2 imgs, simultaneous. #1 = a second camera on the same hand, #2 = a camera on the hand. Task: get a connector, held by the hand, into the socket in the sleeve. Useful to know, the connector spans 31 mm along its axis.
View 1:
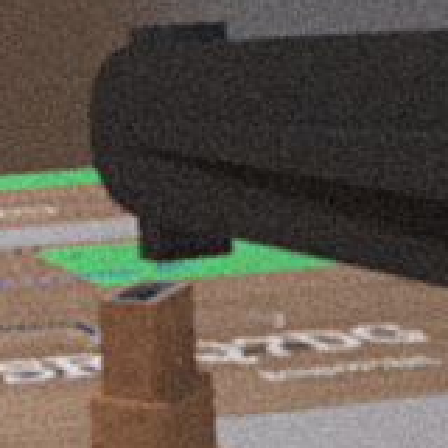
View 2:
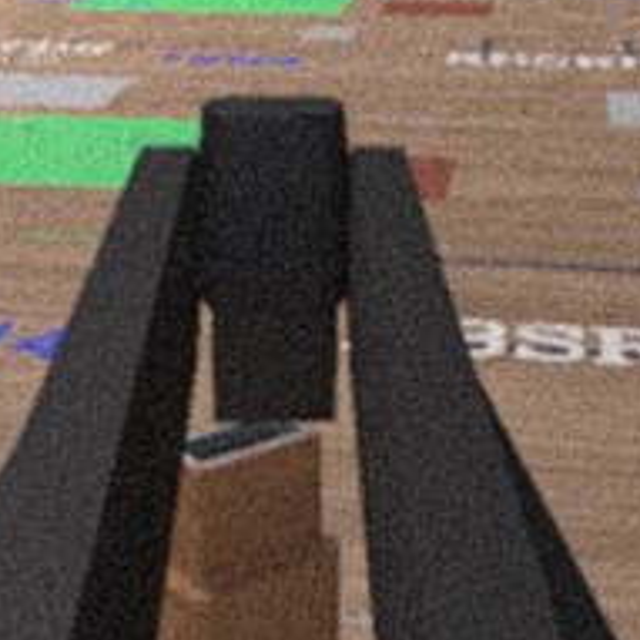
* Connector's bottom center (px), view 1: (186, 257)
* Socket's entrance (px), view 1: (145, 290)
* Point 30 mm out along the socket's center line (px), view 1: (133, 69)
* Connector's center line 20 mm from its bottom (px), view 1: (180, 107)
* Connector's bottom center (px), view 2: (274, 413)
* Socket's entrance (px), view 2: (240, 437)
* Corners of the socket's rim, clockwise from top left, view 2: (174, 444), (276, 412), (305, 430), (201, 463)
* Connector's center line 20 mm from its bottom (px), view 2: (273, 219)
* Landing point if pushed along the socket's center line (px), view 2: (274, 457)
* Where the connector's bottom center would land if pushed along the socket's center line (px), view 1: (188, 293)

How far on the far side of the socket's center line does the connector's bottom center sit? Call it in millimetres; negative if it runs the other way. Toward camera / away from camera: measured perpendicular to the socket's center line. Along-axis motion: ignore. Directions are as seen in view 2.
-4.7

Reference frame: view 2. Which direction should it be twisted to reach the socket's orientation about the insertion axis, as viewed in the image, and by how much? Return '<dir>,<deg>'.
counterclockwise,32

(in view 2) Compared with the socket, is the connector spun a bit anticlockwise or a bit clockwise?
clockwise

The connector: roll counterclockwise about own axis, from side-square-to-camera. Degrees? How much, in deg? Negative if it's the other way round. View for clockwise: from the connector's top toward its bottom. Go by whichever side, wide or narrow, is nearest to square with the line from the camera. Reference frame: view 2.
2

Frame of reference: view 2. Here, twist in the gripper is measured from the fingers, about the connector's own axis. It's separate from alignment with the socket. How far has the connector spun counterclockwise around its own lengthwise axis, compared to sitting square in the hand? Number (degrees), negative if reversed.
3

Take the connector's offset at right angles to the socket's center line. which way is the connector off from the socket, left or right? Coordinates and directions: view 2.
right

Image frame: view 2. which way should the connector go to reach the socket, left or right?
left

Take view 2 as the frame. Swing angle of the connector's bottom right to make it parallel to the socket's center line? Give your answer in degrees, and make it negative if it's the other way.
0

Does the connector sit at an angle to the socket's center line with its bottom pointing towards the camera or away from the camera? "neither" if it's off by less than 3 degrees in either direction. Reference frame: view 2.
neither

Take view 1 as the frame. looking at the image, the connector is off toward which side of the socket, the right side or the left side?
the right side

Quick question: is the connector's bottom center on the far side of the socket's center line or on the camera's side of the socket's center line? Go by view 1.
Camera's side

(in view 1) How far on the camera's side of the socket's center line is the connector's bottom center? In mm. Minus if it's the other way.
1.9
